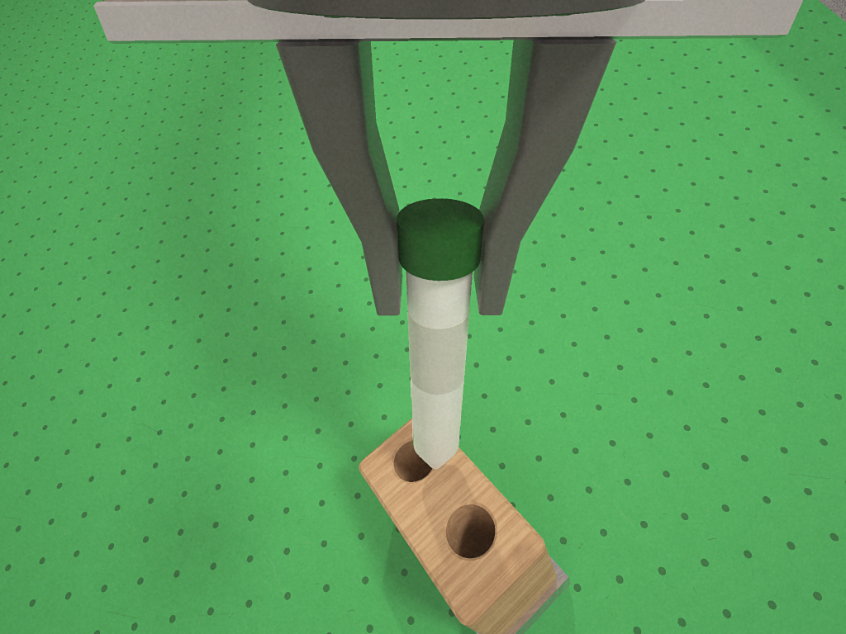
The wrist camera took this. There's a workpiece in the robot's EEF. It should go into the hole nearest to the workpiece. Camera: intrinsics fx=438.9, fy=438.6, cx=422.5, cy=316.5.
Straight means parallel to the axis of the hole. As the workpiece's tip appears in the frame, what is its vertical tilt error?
Tip tilted down
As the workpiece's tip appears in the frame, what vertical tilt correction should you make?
Tip tilted up
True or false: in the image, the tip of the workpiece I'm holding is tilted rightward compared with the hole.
False
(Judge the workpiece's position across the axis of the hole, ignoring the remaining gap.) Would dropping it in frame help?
No
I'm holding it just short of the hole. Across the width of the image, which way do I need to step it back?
To the left.
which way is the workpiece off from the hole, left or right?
right
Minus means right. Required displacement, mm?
10.5 mm
